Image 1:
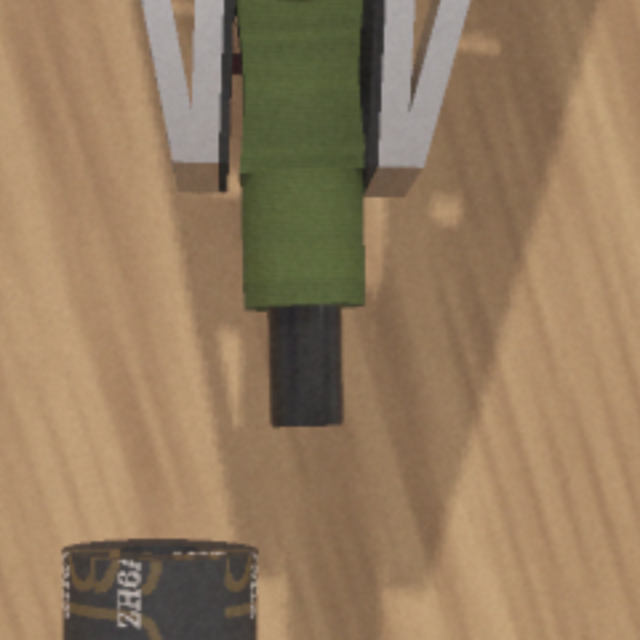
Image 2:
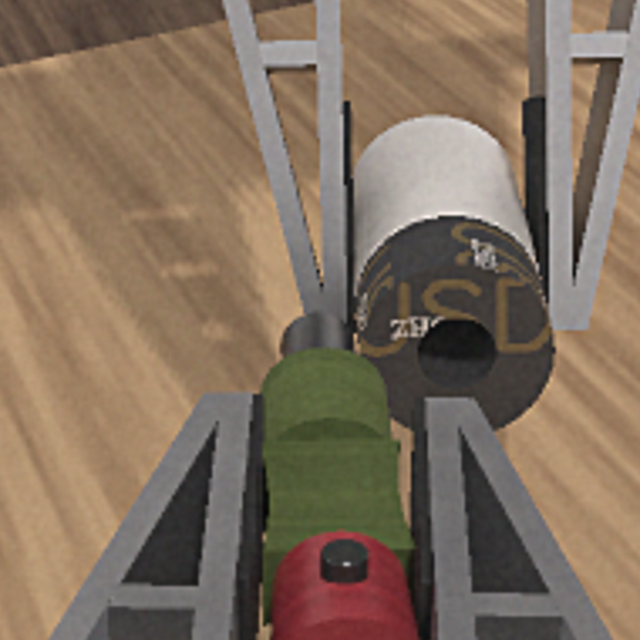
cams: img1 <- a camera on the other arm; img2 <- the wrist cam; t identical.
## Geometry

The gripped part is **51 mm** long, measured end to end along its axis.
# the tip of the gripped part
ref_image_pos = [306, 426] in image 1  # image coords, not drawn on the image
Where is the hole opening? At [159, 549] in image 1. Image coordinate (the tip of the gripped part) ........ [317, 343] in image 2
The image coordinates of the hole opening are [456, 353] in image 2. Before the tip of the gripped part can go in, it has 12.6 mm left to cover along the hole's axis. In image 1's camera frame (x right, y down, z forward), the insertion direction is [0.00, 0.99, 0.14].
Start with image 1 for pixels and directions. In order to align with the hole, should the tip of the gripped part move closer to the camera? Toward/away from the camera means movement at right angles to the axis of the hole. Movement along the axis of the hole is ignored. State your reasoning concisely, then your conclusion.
Image 1: tip at [306, 426], hole at [159, 549]
Image 2: tip at [317, 343], hole at [456, 353]
Let g be the gap along the axis, d the offset away from image 1's camera, and s the offset to the right in image 1
s ≈ 14.1 mm
In image 1 it looks 11.6 mm out along the axis: 0.99 g + 0.11 d = 11.6
In image 2 it looks -2.8 mm out along the axis: 0.46 g + 0.88 d - 0.16 s = -2.8
Solving: g = 12.5 mm, d = -7.2 mm
=> no
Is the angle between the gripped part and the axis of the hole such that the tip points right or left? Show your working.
Tip at [306, 426]
30 mm back along its center line: [299, 98]
If it were straight, that would be at [311, 96]
The difference has a component of 11.4 px left
At about 10.96 px/mm, that's 11.4 / 10.96 = 1.0 mm
Its rear end leans asin(1.0 / 30) = 2° that way, so its tip points right
=> right
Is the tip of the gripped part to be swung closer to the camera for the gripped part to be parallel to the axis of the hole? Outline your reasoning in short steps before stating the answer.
Tip at [306, 426]
30 mm back along its center line: [299, 98]
If it were straight, that would be at [311, 96]
The difference has a component of 1.6 px farther from the camera
At about 1.67 px/mm, that's 1.6 / 1.67 = 1.0 mm
Its rear end leans asin(1.0 / 30) = 2° that way, so its tip points closer to the camera
=> no
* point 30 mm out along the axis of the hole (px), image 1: [160, 242]
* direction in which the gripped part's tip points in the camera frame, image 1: [0.03, 0.99, 0.10]
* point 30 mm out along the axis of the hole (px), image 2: [480, 510]
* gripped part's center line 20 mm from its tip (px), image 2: [327, 456]
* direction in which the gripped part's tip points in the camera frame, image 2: [-0.04, -0.46, 0.89]
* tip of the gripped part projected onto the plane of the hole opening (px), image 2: [316, 285]
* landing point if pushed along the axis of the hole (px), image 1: [305, 559]
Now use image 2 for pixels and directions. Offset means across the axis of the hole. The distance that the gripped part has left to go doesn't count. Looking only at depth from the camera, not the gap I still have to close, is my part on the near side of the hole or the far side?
It's on the near side.
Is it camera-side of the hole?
Yes.
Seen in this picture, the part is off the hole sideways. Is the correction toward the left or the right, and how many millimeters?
Toward the right, 13.2 mm
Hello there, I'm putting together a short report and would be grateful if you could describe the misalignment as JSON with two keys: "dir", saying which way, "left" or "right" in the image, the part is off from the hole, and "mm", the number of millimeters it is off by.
{"dir": "left", "mm": 13.2}
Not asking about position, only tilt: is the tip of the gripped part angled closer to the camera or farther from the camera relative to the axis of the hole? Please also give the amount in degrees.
2 degrees closer
